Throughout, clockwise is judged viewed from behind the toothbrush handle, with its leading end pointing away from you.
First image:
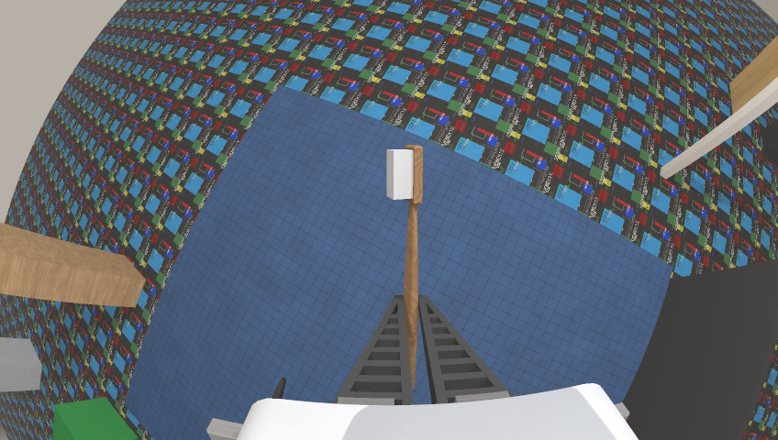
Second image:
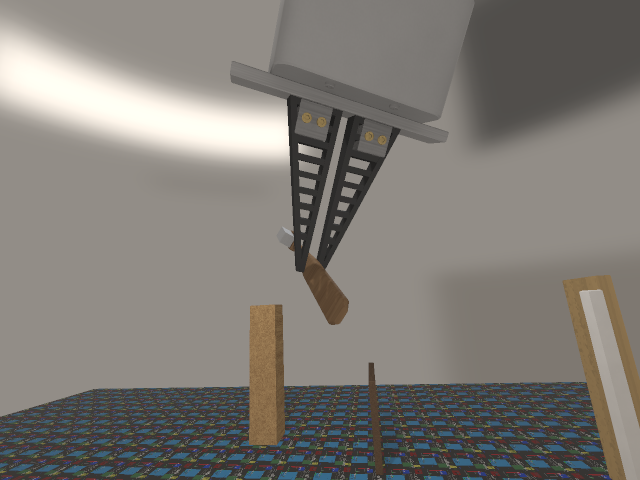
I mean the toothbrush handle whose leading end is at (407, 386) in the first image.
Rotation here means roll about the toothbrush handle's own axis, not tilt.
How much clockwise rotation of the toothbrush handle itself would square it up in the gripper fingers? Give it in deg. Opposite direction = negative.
19
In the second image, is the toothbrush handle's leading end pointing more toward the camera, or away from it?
Toward
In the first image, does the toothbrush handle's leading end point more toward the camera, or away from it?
Away
